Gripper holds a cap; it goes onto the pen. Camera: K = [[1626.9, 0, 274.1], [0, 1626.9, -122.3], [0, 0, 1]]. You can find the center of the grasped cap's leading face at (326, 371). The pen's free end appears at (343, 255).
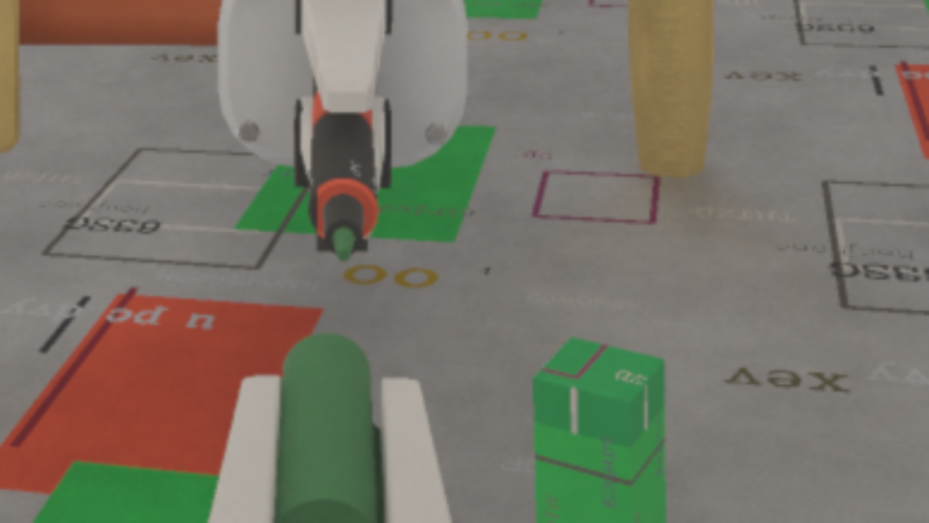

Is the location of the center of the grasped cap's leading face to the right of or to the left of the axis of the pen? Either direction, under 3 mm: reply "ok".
ok

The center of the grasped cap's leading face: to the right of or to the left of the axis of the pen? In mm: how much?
2.3 mm left

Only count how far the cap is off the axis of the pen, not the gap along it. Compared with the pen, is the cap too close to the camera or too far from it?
Too far

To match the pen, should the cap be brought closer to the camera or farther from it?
Closer
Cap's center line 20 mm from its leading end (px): (325, 464)
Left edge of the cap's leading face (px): (282, 371)
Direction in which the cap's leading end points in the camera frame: [0.04, -0.22, 0.98]
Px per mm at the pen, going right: 7.1

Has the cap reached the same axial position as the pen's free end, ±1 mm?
No
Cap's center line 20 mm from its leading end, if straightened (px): (325, 464)
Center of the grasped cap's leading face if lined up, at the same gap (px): (345, 360)
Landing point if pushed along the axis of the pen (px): (327, 265)
